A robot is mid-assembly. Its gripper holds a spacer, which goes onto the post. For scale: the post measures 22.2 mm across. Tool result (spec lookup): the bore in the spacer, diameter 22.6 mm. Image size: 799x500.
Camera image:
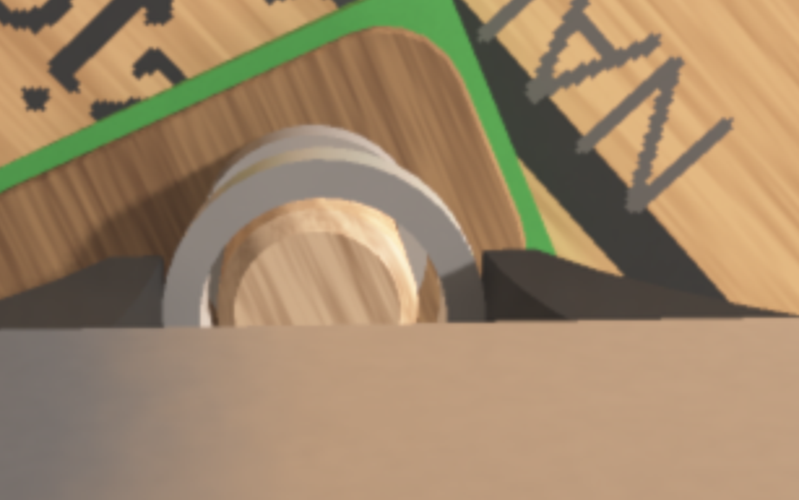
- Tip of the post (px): (317, 312)
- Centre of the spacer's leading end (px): (323, 298)
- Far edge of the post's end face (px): (325, 390)
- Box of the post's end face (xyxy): [234, 231, 400, 390]
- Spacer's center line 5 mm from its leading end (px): (322, 311)
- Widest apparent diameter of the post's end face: 166 px
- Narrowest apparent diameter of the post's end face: 158 px
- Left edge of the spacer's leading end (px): (173, 311)
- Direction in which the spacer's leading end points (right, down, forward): [0.08, -0.23, 0.97]
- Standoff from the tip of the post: 15.5 mm
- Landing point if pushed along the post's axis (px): (318, 258)
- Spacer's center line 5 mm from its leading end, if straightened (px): (324, 312)

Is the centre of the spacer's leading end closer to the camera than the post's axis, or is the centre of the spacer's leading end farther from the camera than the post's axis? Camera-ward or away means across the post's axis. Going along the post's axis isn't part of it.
Closer
